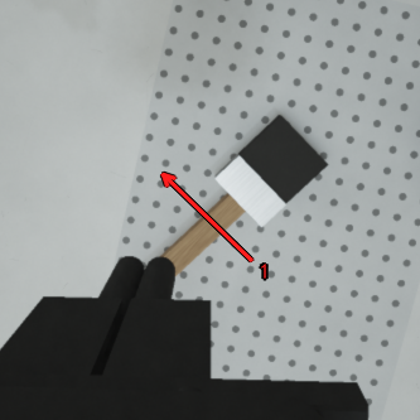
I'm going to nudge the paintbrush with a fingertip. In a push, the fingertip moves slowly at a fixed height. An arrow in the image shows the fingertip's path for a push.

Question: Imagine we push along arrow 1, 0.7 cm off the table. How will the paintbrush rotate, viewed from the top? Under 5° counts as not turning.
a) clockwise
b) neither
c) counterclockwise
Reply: a
